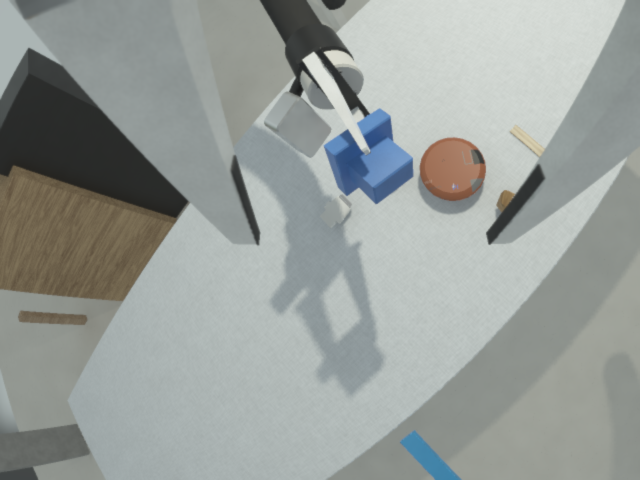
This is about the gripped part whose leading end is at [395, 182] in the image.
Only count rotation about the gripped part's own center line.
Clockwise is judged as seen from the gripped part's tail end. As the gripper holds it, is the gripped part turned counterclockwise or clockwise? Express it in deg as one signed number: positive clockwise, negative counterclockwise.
-19

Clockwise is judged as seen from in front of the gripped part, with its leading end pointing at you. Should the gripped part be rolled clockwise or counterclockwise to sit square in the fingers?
Counterclockwise
